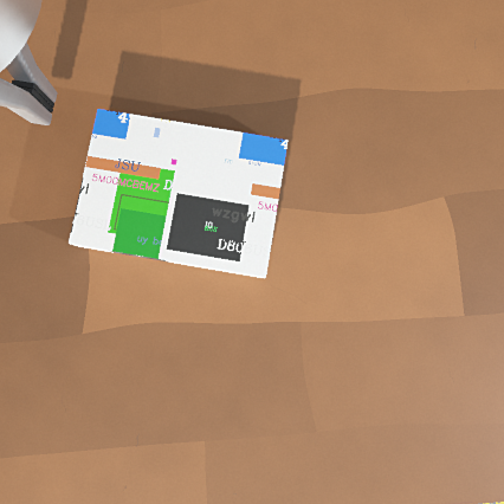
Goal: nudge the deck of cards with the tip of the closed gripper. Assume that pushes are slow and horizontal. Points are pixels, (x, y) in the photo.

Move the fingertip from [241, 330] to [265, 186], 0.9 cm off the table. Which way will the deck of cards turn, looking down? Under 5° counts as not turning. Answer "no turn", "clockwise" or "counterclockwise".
counterclockwise
